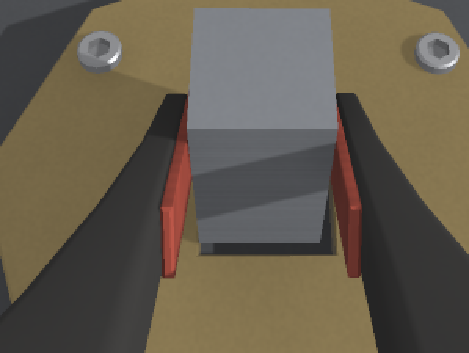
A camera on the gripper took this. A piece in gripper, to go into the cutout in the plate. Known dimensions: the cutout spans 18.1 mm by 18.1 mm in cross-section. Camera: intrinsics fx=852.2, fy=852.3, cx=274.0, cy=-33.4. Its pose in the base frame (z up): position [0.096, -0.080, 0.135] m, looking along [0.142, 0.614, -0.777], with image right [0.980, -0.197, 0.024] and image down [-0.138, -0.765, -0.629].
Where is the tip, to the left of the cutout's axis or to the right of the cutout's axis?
left

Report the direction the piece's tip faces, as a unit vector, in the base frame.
[0.00, -0.02, -1.00]

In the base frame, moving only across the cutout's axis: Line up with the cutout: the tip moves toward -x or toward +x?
+x

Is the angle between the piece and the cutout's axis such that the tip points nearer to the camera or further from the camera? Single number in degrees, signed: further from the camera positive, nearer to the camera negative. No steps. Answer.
-1

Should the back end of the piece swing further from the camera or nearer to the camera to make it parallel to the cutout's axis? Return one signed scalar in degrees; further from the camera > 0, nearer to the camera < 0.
-1
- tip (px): (259, 186)
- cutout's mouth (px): (266, 189)
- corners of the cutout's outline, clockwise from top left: (203, 130), (328, 130), (335, 254), (197, 254)
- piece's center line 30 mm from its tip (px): (262, 65)
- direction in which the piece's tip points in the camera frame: [-0.02, 0.65, 0.76]

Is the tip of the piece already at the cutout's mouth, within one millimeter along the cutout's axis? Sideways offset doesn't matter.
yes
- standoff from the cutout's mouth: 0.3 mm
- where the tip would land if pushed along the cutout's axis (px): (259, 187)
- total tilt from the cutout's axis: 1 deg
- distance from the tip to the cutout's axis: 1.0 mm
